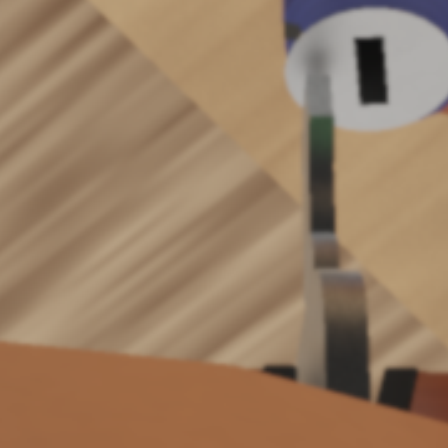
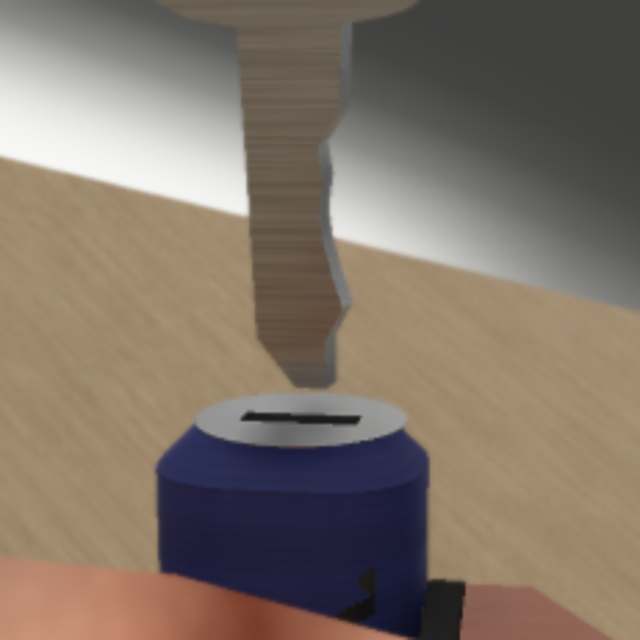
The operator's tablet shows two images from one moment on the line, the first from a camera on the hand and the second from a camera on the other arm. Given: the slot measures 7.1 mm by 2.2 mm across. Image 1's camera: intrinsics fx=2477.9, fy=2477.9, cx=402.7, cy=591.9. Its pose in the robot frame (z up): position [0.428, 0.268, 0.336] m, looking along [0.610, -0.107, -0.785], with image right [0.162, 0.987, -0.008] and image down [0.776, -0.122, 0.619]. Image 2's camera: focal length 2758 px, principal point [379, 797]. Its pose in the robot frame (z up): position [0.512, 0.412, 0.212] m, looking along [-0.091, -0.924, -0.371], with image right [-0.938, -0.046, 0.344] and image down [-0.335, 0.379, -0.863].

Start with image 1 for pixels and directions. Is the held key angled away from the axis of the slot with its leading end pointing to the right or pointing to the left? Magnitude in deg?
1 deg right

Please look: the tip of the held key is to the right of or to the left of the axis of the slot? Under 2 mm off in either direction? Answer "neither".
Left

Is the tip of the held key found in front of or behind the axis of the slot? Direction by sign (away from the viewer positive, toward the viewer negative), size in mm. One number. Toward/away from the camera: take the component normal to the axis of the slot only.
0

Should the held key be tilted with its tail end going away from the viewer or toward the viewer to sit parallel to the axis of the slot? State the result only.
Toward

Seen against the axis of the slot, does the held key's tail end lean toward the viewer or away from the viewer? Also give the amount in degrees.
3 deg away

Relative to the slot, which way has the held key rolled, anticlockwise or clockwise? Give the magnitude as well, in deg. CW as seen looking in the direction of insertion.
10 deg clockwise

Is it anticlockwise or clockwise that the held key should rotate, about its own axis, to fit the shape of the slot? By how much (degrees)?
10 deg anticlockwise

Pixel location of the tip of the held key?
[317, 83]

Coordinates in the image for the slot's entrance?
[371, 70]

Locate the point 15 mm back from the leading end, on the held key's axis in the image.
[321, 249]

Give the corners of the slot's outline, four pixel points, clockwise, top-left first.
[353, 37], [383, 35], [389, 103], [359, 105]

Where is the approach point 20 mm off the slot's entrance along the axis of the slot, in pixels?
[383, 284]

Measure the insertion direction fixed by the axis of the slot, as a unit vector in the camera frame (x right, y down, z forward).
[-0.05, -0.85, 0.53]

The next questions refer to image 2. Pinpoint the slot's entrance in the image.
[301, 419]

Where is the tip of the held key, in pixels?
[316, 385]

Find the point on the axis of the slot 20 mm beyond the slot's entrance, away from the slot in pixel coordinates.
[297, 75]

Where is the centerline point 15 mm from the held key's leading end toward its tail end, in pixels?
[301, 134]

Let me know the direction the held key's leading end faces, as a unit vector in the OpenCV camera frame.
[0.05, 0.93, 0.36]

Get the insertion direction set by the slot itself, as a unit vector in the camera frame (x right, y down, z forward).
[0.00, 0.93, 0.38]

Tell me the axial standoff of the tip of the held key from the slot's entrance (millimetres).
1

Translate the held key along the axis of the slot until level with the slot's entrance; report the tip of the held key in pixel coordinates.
[316, 403]

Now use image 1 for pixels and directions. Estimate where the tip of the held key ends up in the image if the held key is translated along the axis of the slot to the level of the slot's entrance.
[316, 72]

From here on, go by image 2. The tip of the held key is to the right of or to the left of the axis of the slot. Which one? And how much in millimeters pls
1 mm right

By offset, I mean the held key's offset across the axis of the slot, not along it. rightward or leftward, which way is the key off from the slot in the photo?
rightward

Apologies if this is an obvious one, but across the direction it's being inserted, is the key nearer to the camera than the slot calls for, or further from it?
further

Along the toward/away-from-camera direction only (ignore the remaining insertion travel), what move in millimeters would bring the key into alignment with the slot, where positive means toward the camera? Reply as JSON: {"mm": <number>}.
{"mm": 4}
